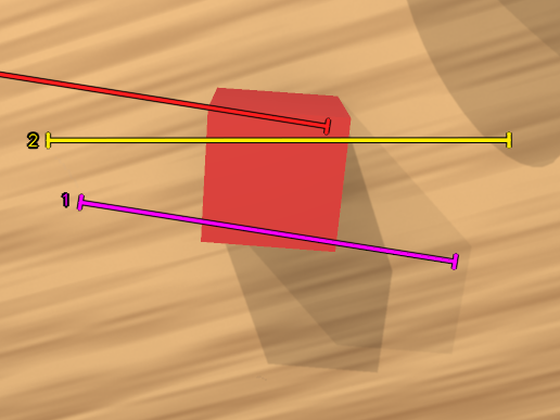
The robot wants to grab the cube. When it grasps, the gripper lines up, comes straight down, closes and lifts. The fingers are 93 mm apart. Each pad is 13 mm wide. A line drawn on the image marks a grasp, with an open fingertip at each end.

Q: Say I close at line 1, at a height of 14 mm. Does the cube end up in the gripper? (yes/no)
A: yes
